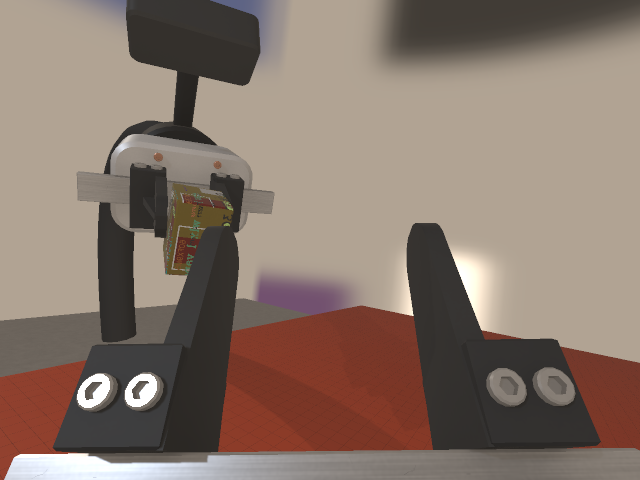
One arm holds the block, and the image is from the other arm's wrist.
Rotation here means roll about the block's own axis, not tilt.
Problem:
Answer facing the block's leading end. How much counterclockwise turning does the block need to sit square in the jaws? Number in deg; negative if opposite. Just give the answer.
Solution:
5
